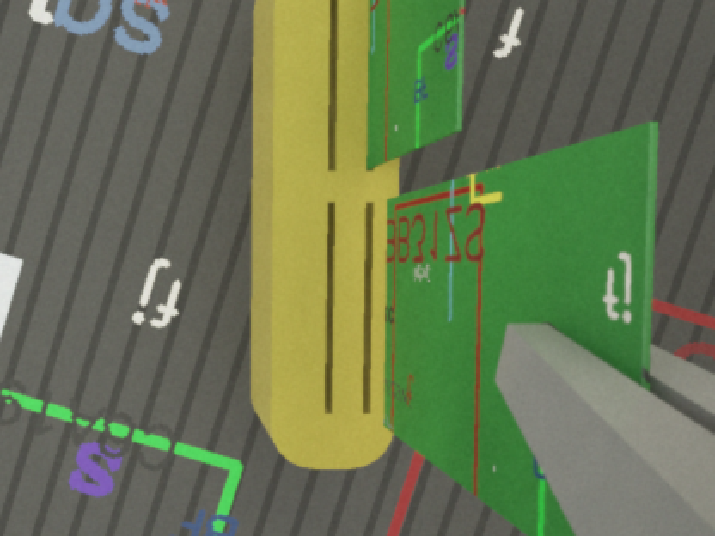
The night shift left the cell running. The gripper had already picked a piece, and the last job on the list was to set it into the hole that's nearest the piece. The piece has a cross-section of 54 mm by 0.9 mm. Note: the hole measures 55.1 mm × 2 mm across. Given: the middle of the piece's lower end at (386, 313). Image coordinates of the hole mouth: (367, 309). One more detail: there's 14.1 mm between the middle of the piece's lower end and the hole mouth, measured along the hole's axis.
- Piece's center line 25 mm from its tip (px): (427, 323)
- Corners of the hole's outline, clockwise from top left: (365, 203), (373, 203), (370, 412), (362, 412)
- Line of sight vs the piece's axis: 19°
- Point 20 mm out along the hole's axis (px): (394, 315)
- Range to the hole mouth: 18.0 cm
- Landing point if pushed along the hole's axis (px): (368, 308)
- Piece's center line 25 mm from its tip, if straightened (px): (428, 324)

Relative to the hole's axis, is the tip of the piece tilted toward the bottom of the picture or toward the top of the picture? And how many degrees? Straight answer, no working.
0°

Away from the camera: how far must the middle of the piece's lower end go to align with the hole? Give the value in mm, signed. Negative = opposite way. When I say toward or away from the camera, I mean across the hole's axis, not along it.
-0.2

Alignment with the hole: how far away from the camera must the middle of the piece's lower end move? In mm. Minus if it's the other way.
-0.2

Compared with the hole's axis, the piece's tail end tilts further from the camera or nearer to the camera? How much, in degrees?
0°
